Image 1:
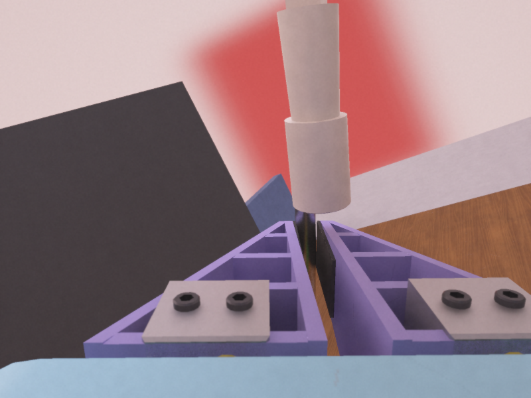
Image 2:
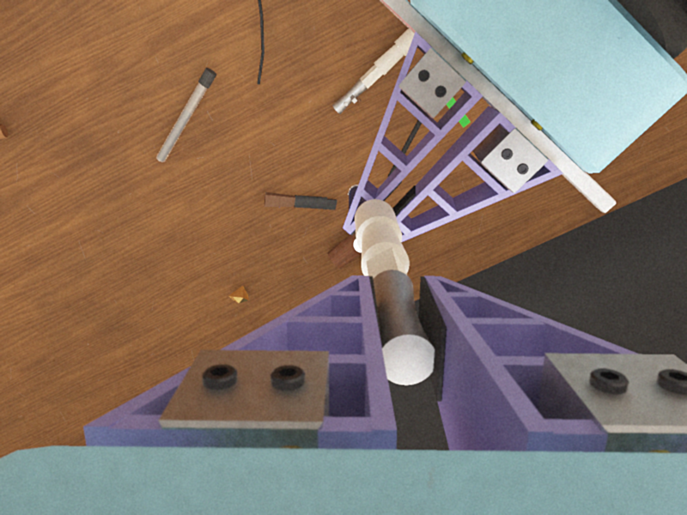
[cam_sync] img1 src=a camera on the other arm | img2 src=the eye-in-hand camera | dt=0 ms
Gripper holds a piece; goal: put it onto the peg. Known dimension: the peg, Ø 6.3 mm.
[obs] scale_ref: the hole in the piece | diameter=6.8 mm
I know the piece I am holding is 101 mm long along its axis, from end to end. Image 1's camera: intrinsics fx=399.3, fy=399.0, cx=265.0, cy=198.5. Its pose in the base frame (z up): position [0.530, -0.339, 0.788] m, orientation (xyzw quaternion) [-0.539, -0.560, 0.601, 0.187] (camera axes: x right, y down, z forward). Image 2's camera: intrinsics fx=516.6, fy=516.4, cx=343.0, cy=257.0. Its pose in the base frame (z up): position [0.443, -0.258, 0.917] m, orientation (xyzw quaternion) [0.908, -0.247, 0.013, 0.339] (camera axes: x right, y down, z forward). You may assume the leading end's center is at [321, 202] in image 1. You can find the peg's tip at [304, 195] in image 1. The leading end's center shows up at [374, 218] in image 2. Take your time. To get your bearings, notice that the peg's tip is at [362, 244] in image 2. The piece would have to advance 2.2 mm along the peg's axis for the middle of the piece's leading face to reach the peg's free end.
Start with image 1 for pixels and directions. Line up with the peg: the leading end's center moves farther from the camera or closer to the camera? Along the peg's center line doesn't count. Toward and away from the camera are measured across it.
farther
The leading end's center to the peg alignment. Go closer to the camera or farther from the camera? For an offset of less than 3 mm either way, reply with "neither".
farther
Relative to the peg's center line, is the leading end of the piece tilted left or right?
right
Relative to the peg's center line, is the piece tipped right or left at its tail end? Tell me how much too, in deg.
3.8 degrees left
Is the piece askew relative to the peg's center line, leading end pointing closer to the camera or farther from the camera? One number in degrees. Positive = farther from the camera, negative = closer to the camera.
-2.1
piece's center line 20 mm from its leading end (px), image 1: [316, 129]
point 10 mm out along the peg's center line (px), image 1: [304, 163]
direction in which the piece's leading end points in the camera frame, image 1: [0.12, 0.93, 0.34]
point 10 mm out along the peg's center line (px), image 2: [362, 251]
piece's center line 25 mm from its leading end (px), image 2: [379, 239]
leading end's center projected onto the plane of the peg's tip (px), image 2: [374, 217]
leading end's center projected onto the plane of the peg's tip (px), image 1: [321, 210]
